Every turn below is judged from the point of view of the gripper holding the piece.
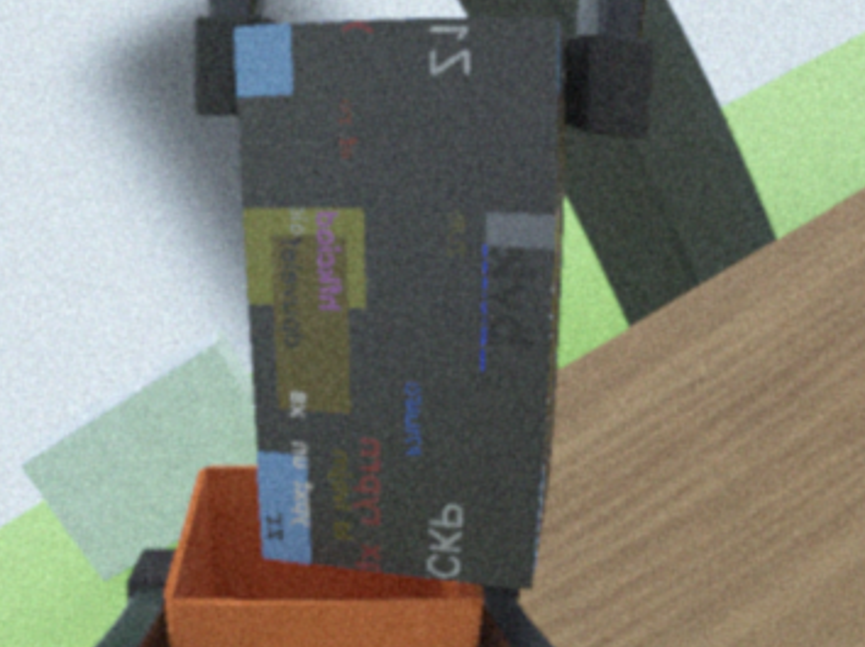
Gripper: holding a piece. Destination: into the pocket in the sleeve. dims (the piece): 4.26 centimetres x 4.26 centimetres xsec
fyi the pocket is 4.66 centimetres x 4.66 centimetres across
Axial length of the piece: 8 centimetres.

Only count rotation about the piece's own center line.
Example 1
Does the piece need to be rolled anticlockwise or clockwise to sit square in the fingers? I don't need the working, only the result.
anticlockwise
